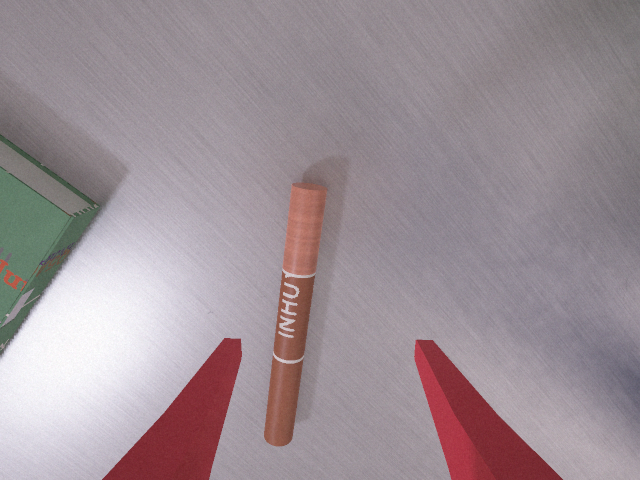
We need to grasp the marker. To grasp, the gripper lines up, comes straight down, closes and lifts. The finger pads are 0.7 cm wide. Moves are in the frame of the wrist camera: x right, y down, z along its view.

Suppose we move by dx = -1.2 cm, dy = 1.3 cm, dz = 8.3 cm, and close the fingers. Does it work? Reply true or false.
true

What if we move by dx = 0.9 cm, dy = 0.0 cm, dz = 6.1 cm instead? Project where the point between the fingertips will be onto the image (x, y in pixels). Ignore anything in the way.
[345, 312]

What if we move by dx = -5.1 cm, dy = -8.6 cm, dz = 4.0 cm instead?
[201, 107]

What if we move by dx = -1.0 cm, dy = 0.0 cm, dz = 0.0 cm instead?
[296, 347]

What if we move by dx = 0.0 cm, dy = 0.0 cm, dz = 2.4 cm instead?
[326, 330]
